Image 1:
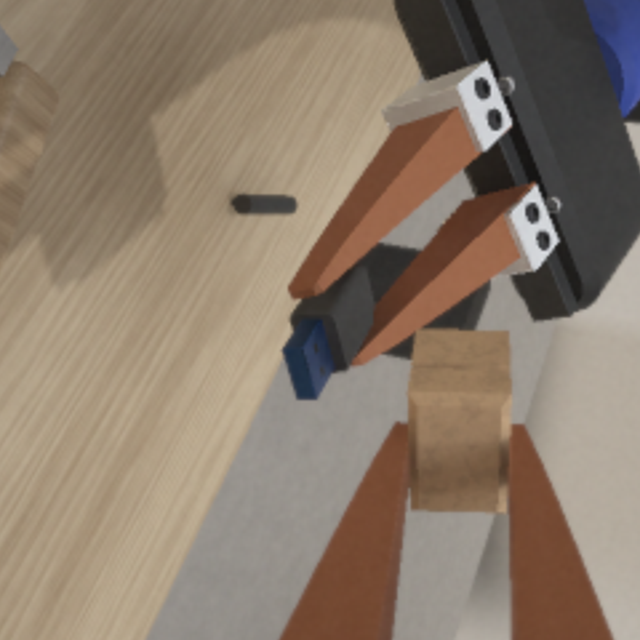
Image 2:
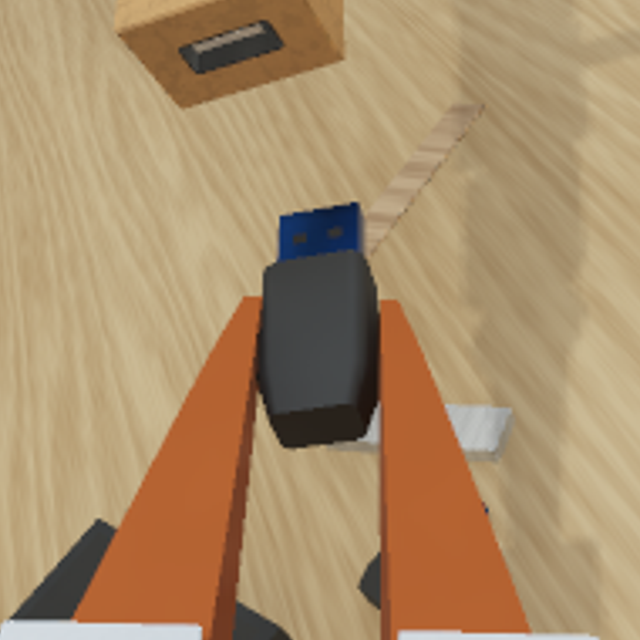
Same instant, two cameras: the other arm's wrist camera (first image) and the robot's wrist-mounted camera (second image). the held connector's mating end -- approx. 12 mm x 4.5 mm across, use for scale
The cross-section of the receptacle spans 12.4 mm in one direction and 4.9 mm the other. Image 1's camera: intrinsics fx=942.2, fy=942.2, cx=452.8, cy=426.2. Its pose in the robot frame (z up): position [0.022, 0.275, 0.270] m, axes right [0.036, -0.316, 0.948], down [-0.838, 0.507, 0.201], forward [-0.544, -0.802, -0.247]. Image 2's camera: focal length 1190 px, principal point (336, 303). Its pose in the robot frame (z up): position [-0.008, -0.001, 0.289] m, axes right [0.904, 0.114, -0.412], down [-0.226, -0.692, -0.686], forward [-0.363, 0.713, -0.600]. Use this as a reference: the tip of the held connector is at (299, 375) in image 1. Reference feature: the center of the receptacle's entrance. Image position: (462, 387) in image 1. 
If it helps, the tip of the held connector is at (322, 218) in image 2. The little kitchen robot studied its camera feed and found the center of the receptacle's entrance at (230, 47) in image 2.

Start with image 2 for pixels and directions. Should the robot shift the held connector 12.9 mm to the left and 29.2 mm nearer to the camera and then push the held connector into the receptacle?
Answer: No. Tilt the held connector's tail end 10° further from the camera, pivoting on its tip. Twist it 9° anticlockwise, as seen from its tail end. Then make that move, and slide it straight in.
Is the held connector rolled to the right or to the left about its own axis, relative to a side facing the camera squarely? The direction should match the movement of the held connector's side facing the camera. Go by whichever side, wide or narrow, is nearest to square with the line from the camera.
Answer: Left
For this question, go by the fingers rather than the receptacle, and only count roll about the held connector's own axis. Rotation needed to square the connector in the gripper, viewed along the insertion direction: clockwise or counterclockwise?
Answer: Clockwise
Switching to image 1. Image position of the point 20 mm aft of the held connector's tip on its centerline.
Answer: (330, 324)
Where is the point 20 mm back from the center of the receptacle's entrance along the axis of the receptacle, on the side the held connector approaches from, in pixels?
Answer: (464, 337)
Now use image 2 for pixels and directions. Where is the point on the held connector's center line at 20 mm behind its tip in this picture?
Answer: (320, 322)
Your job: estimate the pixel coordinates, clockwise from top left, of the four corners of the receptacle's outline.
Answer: (179, 49), (265, 21), (282, 46), (197, 73)
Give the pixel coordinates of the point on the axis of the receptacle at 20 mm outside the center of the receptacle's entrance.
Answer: (224, 173)
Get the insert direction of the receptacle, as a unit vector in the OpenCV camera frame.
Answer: [-0.01, -0.86, 0.51]
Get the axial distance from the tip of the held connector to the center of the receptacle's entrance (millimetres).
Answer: 5.7 mm
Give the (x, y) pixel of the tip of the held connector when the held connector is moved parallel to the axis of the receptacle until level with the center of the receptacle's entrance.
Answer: (322, 186)
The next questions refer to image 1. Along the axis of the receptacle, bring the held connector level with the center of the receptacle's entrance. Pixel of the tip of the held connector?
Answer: (294, 390)
